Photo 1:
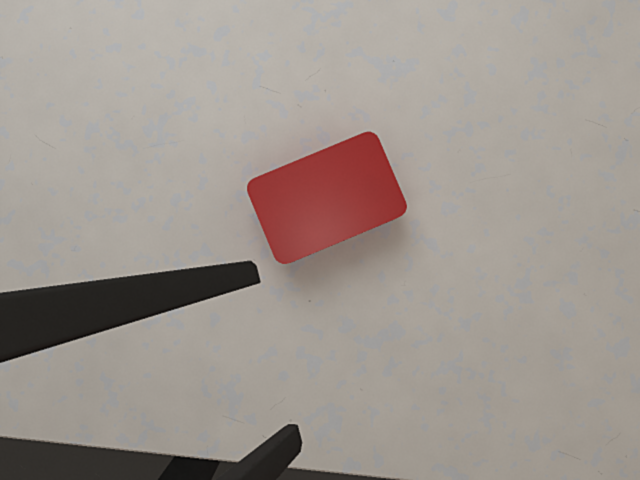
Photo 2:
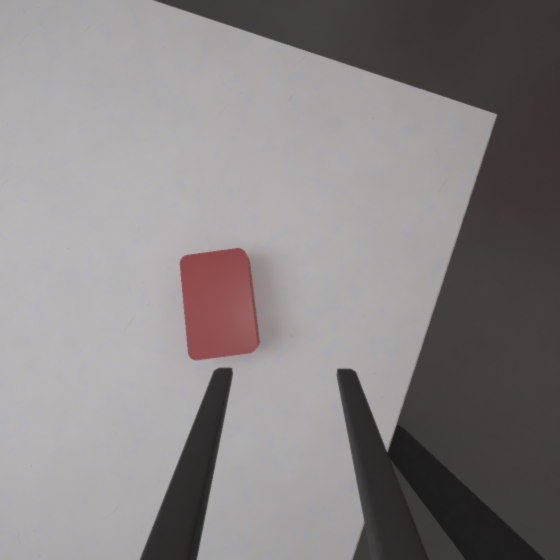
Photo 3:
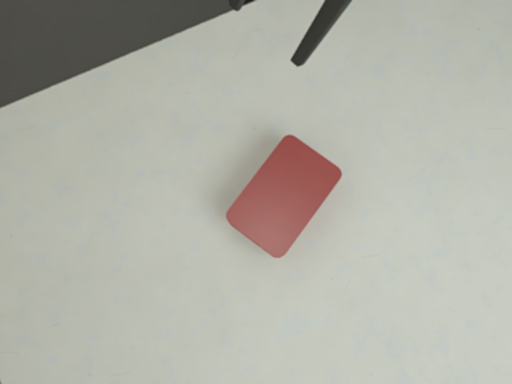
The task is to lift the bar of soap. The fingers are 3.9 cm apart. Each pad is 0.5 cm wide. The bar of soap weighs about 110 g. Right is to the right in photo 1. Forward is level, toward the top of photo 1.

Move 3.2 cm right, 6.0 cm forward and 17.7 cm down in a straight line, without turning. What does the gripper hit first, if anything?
The bar of soap
